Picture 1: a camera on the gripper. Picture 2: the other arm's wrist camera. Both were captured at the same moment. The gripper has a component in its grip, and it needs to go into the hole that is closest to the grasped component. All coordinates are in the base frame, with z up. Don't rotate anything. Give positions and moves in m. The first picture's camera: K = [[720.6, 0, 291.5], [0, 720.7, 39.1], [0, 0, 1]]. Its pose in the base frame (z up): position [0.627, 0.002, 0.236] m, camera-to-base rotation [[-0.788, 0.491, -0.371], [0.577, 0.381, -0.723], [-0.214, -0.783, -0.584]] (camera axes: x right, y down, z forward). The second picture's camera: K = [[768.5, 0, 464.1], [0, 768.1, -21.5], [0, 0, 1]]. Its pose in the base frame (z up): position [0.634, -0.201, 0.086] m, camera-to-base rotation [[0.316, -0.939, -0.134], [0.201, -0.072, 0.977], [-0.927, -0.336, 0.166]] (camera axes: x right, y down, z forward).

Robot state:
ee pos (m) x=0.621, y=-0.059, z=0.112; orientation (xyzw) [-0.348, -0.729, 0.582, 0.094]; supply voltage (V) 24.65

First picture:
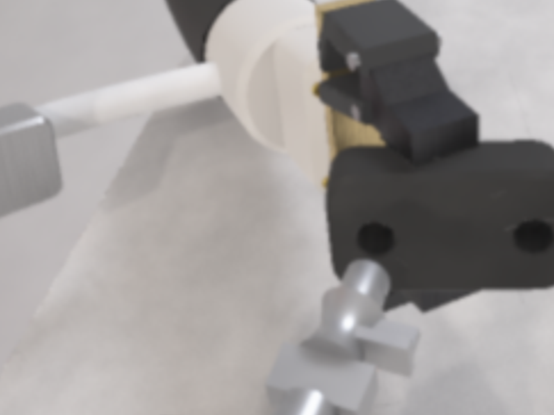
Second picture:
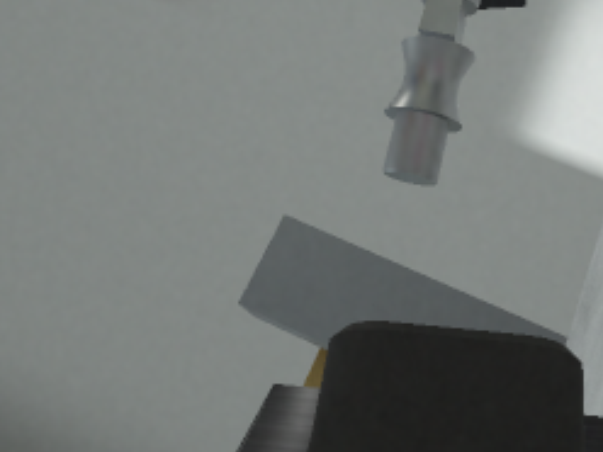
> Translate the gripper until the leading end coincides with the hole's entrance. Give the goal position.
x=0.607, y=-0.077, z=0.094

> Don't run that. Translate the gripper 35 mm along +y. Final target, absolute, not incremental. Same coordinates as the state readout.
x=0.621, y=-0.024, z=0.112

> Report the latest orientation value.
[-0.348, -0.729, 0.582, 0.094]
